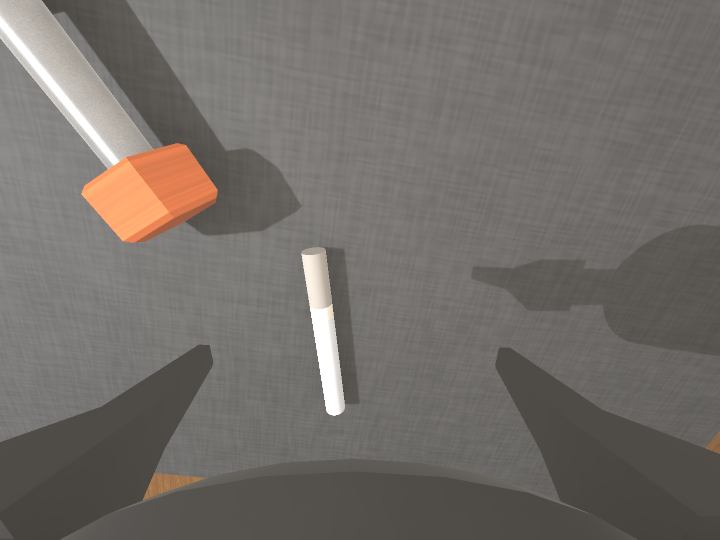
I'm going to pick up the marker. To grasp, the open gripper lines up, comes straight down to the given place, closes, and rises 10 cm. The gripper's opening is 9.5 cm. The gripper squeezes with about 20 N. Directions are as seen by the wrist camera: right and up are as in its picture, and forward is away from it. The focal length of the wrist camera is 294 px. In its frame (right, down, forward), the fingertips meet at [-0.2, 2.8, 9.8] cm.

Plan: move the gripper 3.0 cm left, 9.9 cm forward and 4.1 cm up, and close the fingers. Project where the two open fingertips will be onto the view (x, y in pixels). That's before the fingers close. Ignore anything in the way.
[241, 250] and [383, 252]

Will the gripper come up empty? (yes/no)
no
